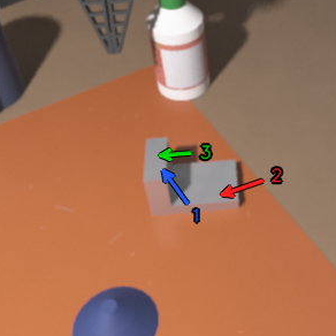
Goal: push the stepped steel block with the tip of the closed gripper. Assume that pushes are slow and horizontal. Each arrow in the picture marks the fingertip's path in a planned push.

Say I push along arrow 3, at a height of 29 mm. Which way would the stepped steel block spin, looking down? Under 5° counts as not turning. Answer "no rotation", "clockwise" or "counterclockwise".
counterclockwise
